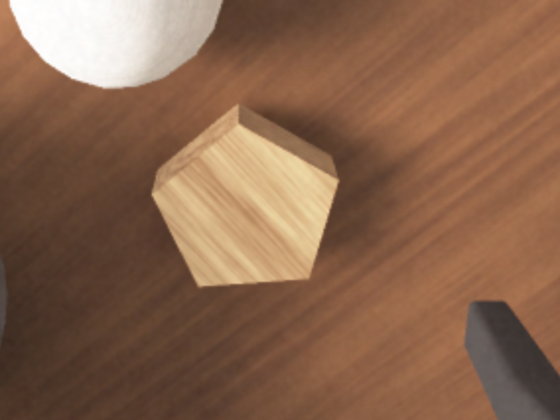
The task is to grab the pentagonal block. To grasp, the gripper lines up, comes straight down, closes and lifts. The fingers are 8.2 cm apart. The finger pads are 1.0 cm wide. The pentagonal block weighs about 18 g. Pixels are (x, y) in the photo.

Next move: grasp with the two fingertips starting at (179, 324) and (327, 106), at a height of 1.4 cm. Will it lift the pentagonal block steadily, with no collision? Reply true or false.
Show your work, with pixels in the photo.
Way in: clear.
The fingers overlap it by 0.4 cm from their tips.
Width at the pads: 4.8 cm
Once gripped, the pads press on it head-on.
Weight: about 18 g
Center of mass: (246, 201), 0.3 cm horizontally from the middle of where it's gripped
The pads can hold that.
Answer: true
